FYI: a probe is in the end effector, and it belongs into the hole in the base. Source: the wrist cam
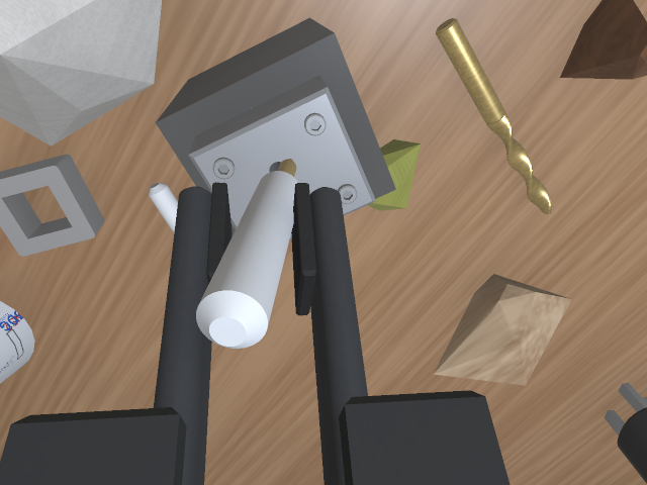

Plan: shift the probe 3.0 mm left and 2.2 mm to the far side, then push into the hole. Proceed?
Not yet. Tilt the probe's tail end 10° right and 2° to the far side, pivoting on its tip. Then make that move, and push it straight in.
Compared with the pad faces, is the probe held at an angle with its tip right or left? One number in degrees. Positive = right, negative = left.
10
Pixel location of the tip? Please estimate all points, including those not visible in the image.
[290, 159]
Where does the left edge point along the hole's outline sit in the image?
[269, 171]
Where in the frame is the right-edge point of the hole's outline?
[287, 169]
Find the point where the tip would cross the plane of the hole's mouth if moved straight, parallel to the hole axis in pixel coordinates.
[290, 159]
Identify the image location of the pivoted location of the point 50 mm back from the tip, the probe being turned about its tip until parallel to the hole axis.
[315, 293]
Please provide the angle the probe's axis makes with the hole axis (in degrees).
10°
